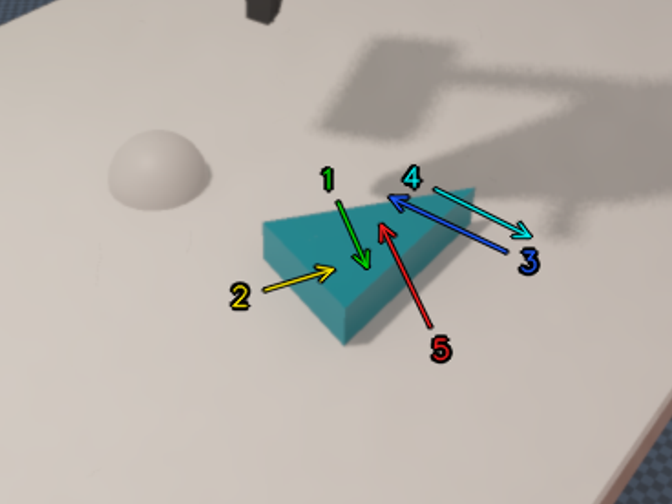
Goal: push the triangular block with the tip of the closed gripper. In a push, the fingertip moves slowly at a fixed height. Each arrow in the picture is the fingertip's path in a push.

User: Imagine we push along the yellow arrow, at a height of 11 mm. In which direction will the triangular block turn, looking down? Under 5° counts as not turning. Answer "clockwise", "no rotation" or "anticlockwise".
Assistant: no rotation
